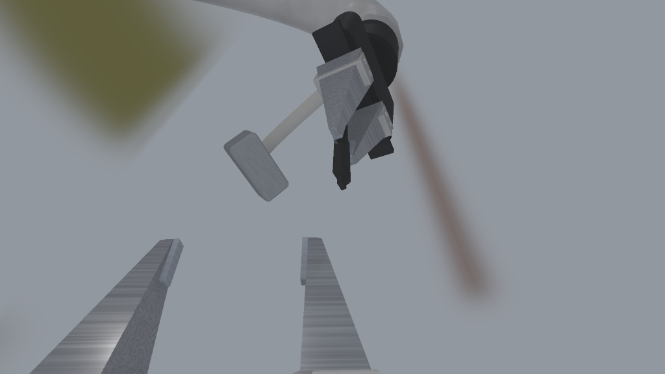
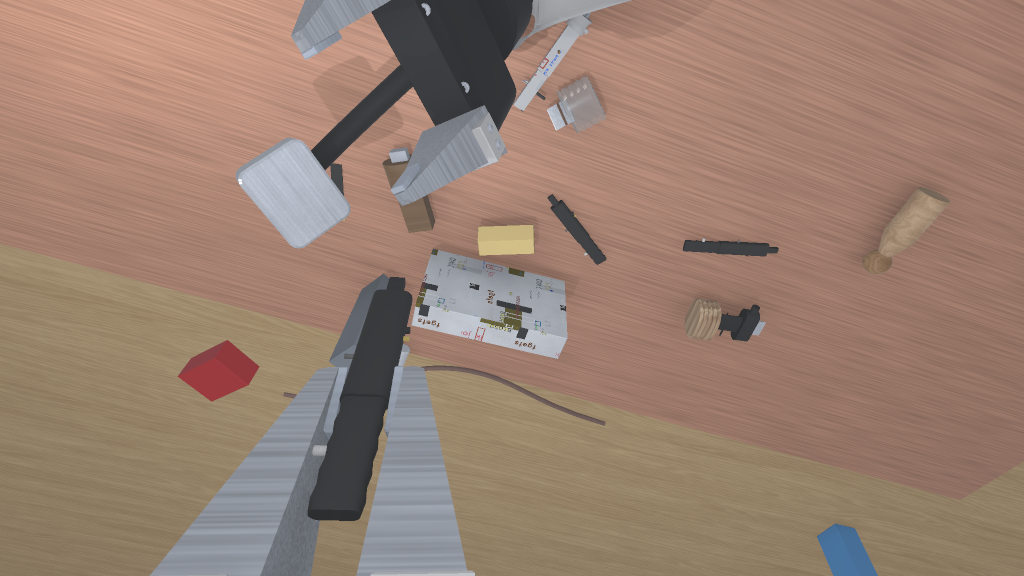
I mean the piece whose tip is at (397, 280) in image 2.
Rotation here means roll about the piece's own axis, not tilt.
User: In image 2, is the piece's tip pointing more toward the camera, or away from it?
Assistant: away

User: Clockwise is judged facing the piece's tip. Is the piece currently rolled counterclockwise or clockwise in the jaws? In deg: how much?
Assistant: counterclockwise, 4°

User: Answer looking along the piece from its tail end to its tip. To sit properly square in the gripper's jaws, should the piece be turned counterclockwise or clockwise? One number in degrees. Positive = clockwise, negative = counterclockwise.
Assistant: -4

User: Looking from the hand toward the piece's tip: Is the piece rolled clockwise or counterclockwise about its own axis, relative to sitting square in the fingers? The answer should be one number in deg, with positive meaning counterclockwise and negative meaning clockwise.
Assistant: -4
